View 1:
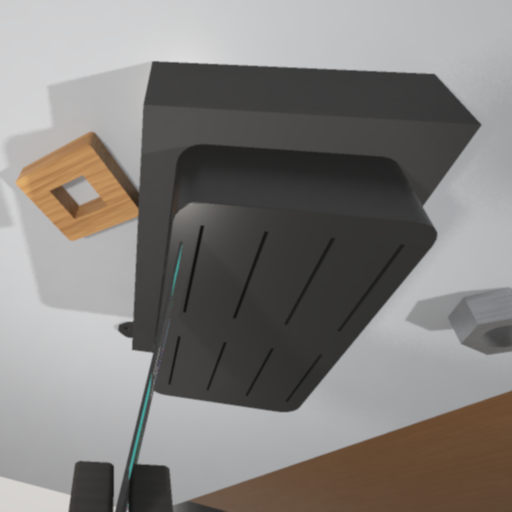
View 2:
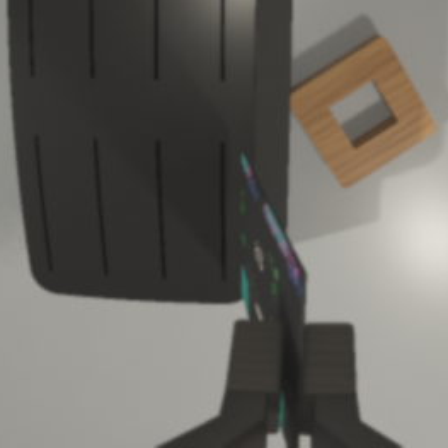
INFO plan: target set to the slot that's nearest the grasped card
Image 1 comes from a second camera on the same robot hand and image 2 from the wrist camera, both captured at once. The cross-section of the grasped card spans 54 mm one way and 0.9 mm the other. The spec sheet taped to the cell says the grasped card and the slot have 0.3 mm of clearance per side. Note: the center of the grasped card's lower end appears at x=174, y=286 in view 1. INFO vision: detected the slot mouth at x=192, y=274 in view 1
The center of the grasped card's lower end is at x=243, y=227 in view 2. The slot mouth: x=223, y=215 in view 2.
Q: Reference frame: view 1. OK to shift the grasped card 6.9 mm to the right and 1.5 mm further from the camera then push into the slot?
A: No. Swing the grasped card's rear end 8° to the right, pivoting on its leading end. Then make that move, and guide it straight in.
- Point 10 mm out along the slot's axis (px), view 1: x=191, y=294
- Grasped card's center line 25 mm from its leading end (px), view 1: x=160, y=343
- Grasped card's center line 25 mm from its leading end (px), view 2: x=254, y=260
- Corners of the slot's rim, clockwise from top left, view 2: x=220, y=144, x=224, y=144, x=225, y=279, x=222, y=279
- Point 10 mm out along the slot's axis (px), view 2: x=222, y=227
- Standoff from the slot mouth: 8.2 mm
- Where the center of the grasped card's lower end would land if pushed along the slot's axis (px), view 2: x=243, y=217
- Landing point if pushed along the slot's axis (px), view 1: x=174, y=270
